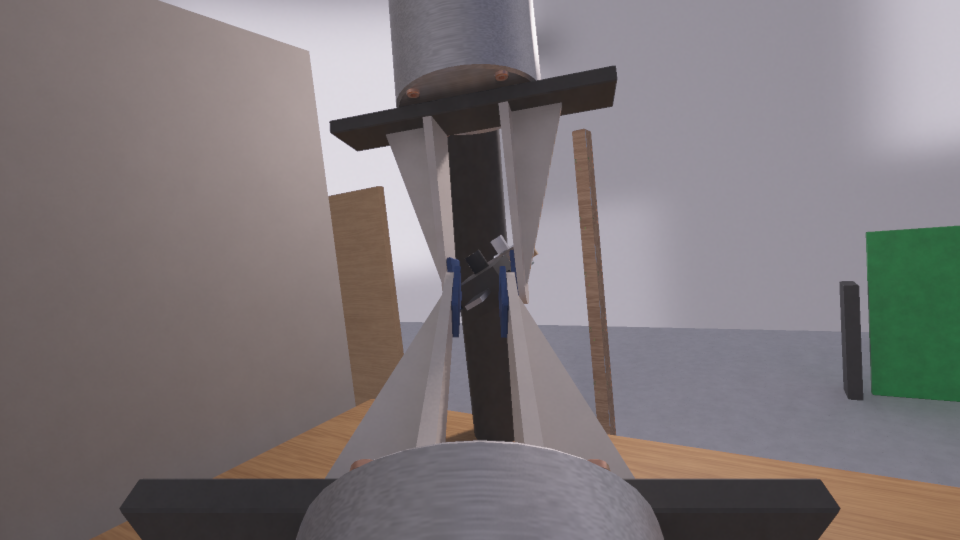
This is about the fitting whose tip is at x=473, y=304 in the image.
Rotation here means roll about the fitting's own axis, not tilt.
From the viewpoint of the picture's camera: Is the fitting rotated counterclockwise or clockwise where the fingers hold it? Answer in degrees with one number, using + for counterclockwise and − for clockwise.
26

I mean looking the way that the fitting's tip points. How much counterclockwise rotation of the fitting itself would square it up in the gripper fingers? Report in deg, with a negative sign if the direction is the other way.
26

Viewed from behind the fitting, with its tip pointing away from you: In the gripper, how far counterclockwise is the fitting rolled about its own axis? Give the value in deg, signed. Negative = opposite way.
-26

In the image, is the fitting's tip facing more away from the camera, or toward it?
Toward
